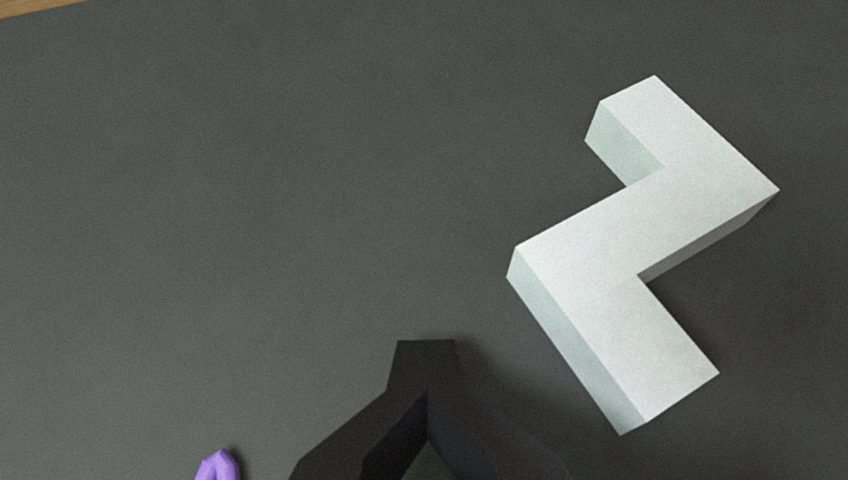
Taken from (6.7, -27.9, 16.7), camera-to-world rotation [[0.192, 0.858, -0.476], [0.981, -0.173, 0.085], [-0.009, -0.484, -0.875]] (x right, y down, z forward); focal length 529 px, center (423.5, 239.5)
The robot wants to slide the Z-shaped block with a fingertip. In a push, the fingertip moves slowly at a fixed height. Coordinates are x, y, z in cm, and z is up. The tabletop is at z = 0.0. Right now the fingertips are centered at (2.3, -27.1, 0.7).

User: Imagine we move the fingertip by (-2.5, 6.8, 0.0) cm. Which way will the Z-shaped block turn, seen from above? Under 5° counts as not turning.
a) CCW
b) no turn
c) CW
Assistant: b
